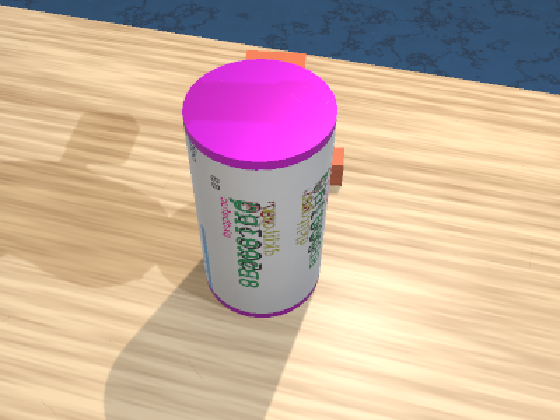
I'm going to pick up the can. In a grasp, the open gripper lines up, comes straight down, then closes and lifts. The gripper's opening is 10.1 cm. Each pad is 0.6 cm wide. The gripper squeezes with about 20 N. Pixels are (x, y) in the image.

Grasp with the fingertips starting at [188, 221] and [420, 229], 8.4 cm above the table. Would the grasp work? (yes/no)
no
